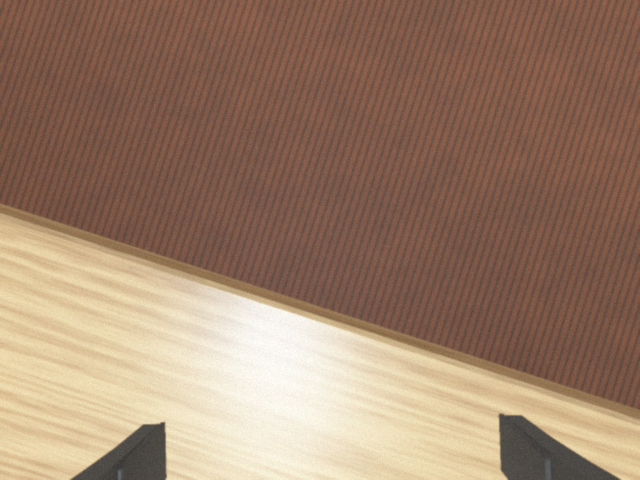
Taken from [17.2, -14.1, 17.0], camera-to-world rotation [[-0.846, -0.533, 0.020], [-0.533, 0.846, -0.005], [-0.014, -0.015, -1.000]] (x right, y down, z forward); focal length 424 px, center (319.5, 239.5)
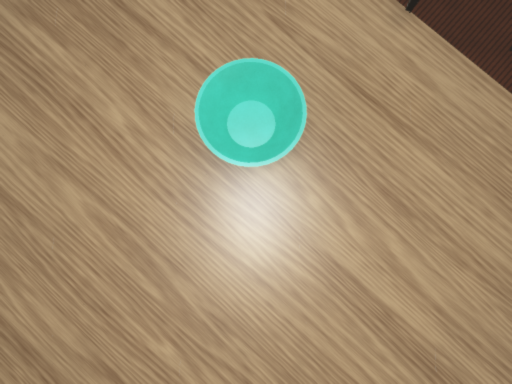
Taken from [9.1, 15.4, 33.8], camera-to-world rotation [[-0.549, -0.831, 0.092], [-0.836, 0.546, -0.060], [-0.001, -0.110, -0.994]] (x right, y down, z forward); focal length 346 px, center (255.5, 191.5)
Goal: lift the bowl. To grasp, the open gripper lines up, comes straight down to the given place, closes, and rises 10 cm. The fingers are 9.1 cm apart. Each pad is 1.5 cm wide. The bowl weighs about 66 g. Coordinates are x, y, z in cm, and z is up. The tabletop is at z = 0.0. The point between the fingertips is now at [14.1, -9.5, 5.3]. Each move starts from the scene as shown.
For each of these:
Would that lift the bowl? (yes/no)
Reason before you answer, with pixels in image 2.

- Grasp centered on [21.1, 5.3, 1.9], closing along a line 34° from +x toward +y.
Open fingertips: [230, 50] and [318, 85]
Their height above the table: 1.9 cm
Way in: clear.
The fingers overlap it by 2.1 cm from their tips.
They only catch its edge, so the first finger pushes it aside.
Answer: no

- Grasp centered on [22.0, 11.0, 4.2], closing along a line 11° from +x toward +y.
Open fingertips: [182, 46] and [252, 117]
Their height above the table: 4.2 cm
Way in: clear.
Between the pads: nothing. They close 0.3 cm short of it.
Answer: no
